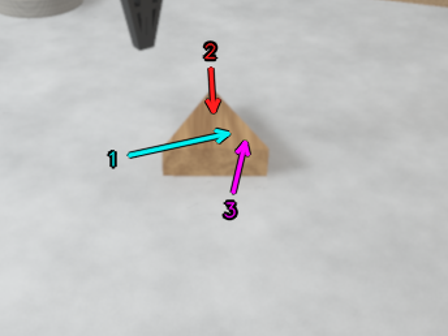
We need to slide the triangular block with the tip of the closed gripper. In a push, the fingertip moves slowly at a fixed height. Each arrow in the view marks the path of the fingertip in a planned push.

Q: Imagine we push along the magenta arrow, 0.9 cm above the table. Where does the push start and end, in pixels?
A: From (233, 192) to (245, 142)

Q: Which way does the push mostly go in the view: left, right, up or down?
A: up

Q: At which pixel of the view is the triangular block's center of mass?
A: (213, 139)

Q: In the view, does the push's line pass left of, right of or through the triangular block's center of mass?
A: Right of it

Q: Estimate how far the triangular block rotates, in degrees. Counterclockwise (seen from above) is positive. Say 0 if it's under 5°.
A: 38
